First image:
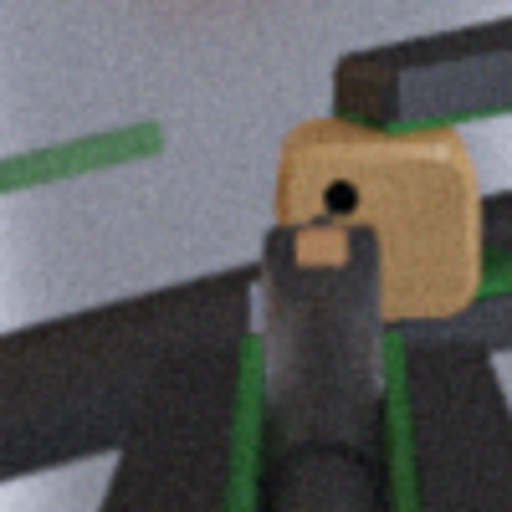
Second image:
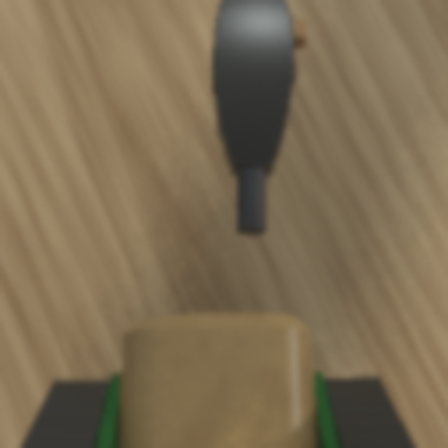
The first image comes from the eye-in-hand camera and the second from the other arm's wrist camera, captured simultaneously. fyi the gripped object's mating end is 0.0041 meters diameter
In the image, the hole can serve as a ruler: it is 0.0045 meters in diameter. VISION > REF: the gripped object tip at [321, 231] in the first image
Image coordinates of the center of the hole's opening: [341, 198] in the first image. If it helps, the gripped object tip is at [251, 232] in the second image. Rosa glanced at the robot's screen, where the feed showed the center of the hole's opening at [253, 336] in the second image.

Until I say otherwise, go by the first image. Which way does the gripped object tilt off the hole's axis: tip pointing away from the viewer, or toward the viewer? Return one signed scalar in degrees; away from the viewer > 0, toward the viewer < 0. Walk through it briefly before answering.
Tip at [321, 231]
50 mm back along its center line: [322, 400]
If it were straight, that would be at [320, 419]
The difference has a component of 18.8 px toward the viewer
At about 12.48 px/mm, that's 18.8 / 12.48 = 1.5 mm
Its tail end leans asin(1.5 / 50) = 2° that way, so its tip points away from the viewer
Final answer: 2
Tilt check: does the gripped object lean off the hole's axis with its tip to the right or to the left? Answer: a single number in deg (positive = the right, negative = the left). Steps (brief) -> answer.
Tip at [321, 231]
50 mm back along its center line: [322, 400]
If it were straight, that would be at [320, 419]
The difference has a component of 2.9 px to the right
At about 12.09 px/mm, that's 2.9 / 12.09 = 0.2 mm
Its tail end leans asin(0.2 / 50) = 0° that way
Final answer: 0
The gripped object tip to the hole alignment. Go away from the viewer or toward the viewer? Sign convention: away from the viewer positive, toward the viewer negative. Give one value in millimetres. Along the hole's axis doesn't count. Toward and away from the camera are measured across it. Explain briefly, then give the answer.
The first image: tip at [321, 231], hole at [341, 198]
The second image: tip at [251, 232], hole at [253, 336]
Let g be the gap along the axis, d the offset away from the first image's camera, and s the offset to the right in the first image
s ≈ -2.5 mm
In the first image it looks 3.5 mm out along the axis: 0.27 g + 0.96 d + 0.02 s = 3.5
In the second image it looks 13.0 mm out along the axis: 0.99 g + 0.01 d + 0.15 s = 13.0
Solving: g = 13.5 mm, d = -0.1 mm
Final answer: 0.1
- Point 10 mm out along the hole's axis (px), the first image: [341, 223]
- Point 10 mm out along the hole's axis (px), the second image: [251, 255]
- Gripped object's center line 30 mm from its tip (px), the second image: [252, 28]
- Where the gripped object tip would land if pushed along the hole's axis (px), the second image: [253, 339]
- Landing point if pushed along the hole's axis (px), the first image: [321, 197]
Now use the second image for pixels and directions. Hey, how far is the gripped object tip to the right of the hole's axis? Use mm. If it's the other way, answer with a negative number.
0.1
